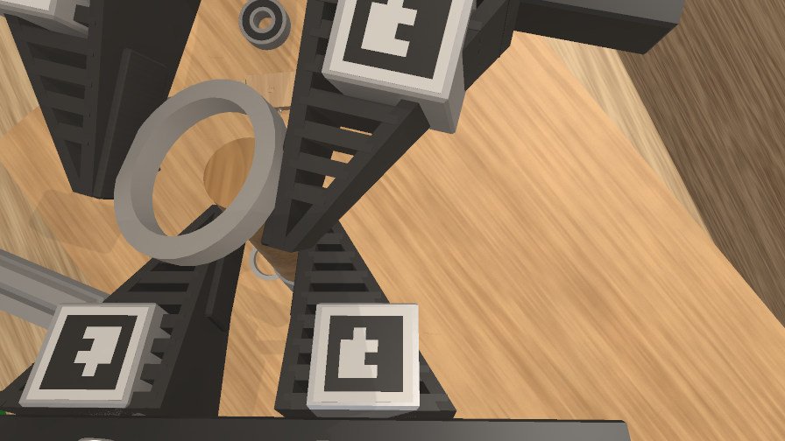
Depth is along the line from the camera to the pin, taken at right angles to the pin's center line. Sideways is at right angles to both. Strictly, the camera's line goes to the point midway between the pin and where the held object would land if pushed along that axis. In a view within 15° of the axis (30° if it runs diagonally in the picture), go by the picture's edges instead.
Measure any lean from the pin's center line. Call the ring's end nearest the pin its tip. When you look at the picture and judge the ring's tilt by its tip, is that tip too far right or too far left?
The tip is too far right.

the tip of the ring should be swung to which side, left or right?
left

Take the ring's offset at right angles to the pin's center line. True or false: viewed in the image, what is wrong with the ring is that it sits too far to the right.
False
